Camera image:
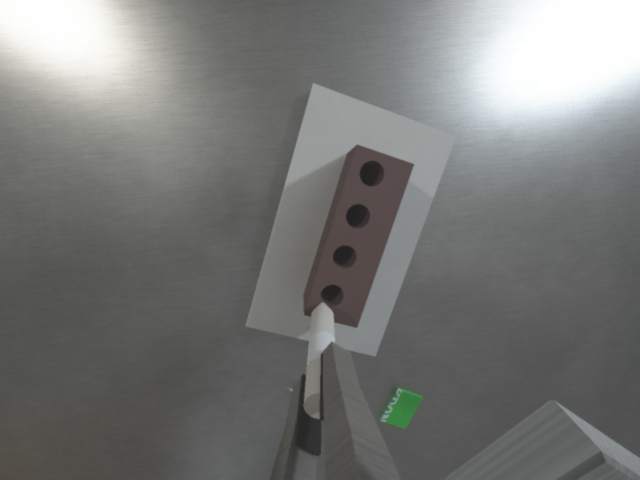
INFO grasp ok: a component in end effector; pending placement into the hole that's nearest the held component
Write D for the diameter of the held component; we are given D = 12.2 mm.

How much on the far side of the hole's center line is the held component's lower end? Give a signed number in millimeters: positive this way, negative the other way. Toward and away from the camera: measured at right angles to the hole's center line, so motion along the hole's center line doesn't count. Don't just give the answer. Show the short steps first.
Tip at (322, 304), hole at (332, 295)
Gap along the axis ≈ 0.4 mm
Pushed straight in, it lands at (322, 304)
Its miss has a component of 5.8 px further from the camera
Scale that way ≈ 1.59 px/mm
Offset = 5.8 / 1.59 = 3.6 mm
Answer: 3.6
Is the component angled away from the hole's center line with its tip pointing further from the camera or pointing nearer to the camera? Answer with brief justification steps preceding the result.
Tip at (322, 304)
30 mm back along its center line: (322, 340)
If it were straight, that would be at (328, 332)
The difference has a component of 6.5 px further from the camera
At about 1.93 px/mm, that's 6.5 / 1.93 = 3.4 mm
Its back end leans asin(3.4 / 30) = 7° that way, so its tip points nearer to the camera
Answer: Nearer
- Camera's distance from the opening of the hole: 15.1 cm
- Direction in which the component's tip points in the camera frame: [0.02, -0.31, 0.95]
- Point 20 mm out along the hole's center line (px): (337, 311)
